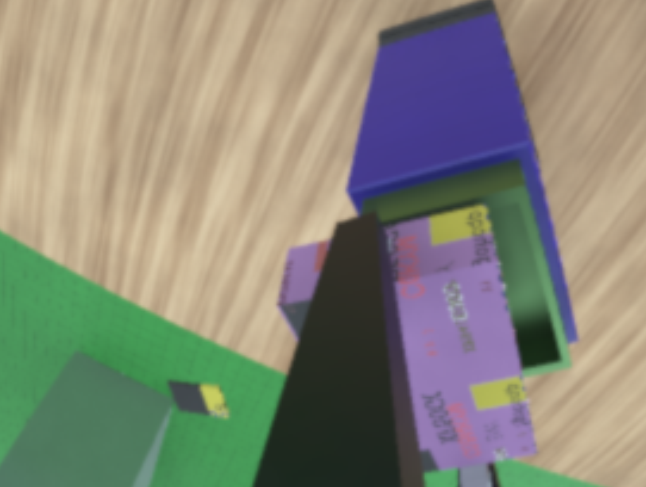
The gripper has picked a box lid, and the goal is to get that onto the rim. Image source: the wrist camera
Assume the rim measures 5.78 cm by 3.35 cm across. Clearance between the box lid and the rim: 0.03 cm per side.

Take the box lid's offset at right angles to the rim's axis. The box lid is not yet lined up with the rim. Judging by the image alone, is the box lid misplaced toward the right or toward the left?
Toward the left

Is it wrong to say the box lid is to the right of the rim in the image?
Yes

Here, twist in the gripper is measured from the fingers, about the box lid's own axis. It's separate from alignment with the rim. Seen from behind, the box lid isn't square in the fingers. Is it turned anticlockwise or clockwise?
clockwise

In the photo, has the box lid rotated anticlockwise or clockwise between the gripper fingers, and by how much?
It has rotated 5° clockwise between the fingers.

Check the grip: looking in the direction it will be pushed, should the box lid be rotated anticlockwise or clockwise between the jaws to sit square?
It should be rotated anticlockwise between the jaws.

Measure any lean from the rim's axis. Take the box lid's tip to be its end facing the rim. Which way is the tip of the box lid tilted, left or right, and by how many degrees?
Left, 4 degrees

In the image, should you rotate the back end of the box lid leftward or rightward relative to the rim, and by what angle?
Leftward, 4°

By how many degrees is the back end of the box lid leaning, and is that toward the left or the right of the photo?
4°, toward the right.

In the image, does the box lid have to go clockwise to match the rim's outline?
No.

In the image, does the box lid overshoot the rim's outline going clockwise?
Yes.
